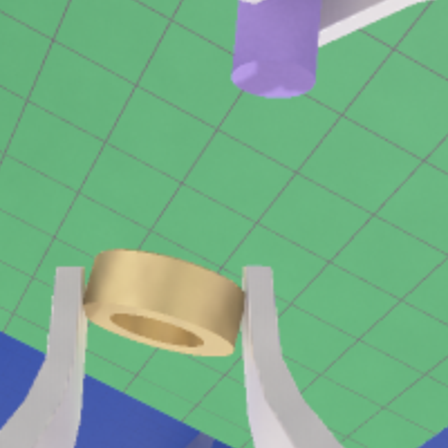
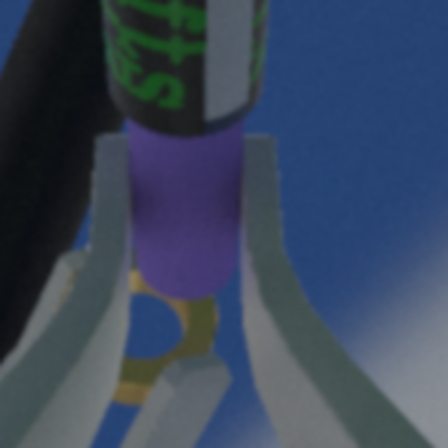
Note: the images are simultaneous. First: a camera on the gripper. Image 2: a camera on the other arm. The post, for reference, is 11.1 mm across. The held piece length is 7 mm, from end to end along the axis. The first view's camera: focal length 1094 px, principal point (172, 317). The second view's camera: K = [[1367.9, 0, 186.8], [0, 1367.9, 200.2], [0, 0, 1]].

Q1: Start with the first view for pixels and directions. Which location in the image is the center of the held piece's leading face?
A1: (171, 278)
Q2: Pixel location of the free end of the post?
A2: (273, 79)
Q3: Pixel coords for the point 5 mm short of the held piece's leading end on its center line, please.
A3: (160, 315)
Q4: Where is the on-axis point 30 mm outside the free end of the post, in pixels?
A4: (255, 298)
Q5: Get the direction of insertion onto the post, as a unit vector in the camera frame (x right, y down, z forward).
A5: [0.10, -0.97, 0.23]
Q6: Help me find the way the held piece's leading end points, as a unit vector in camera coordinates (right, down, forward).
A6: [0.26, -0.94, 0.22]
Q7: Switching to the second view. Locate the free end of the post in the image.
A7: (186, 256)
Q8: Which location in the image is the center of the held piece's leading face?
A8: (141, 314)
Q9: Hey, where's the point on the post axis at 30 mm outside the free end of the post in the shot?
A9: (186, 383)
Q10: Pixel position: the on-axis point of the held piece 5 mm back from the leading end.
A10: (139, 328)
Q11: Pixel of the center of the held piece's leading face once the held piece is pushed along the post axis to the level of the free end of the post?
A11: (135, 188)
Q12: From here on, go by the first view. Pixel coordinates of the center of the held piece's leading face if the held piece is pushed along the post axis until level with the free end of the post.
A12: (191, 74)
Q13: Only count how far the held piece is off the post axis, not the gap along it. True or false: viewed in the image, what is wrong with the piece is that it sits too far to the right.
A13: False
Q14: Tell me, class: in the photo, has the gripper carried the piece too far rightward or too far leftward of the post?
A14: It has carried it too far leftward.
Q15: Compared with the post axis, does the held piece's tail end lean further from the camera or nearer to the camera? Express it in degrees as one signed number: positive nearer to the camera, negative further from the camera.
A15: 0.4
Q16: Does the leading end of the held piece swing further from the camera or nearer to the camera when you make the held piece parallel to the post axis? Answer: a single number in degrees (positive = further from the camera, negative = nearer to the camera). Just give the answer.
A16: -0.4
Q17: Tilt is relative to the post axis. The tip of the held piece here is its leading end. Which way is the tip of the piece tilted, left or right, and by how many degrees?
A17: Right, 9.5 degrees
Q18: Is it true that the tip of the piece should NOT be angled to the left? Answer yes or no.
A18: no
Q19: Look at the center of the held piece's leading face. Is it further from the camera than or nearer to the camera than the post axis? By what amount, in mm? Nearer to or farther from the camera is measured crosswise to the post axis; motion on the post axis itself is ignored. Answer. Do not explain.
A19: 0.5 mm further
